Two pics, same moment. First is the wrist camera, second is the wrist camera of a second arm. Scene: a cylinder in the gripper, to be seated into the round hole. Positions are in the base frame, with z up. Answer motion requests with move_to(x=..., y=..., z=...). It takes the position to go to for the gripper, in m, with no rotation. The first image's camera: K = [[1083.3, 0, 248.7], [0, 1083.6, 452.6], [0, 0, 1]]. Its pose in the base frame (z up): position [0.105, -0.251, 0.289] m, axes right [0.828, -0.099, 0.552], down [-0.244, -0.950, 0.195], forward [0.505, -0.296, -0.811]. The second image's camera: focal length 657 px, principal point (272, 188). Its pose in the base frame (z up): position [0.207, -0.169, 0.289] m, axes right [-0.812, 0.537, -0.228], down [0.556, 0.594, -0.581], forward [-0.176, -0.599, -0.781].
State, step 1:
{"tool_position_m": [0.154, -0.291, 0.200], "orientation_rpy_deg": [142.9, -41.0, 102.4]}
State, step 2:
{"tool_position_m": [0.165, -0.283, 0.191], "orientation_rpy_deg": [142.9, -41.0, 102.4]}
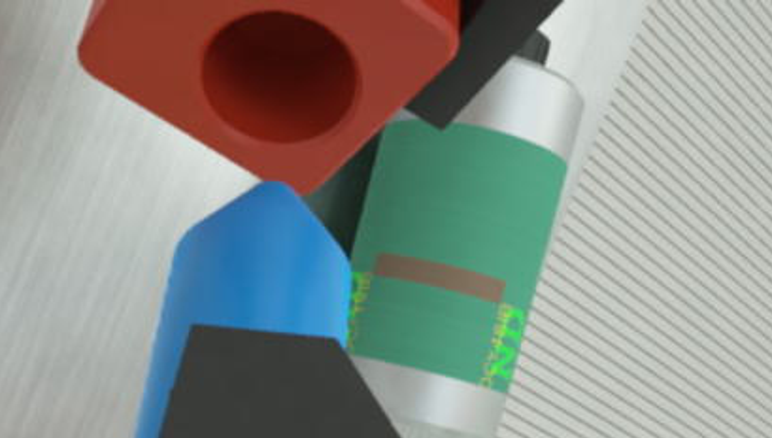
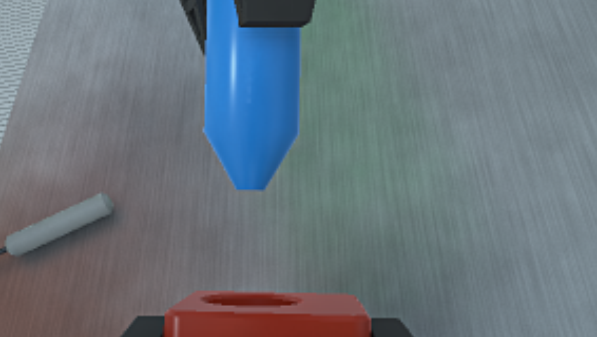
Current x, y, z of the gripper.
[0.165, -0.283, 0.191]
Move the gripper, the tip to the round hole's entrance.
move_to(x=0.179, y=-0.269, z=0.175)
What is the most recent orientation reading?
[142.9, -41.0, 102.4]
